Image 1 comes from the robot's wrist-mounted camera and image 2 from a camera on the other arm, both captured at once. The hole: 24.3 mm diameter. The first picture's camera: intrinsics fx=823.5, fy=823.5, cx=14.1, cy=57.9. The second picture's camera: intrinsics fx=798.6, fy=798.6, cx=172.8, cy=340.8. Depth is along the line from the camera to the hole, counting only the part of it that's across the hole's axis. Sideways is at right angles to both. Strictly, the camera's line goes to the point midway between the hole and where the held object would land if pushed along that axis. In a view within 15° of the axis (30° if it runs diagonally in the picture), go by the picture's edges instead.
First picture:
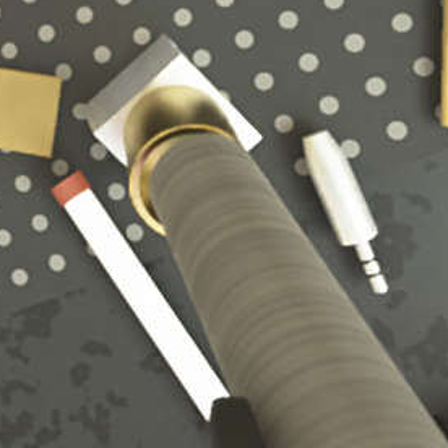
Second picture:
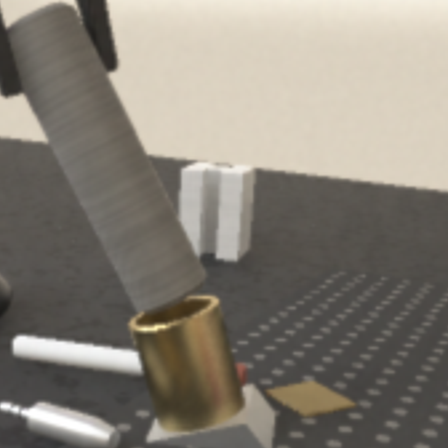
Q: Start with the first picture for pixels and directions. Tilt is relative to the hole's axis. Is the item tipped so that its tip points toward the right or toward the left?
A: Its tip points toward the left.
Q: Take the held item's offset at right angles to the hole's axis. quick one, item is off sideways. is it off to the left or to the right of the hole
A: to the right
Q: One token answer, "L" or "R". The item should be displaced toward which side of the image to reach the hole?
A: L
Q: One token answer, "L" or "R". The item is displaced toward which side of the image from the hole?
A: R
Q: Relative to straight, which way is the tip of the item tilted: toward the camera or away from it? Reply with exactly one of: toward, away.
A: toward
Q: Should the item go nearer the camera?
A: No
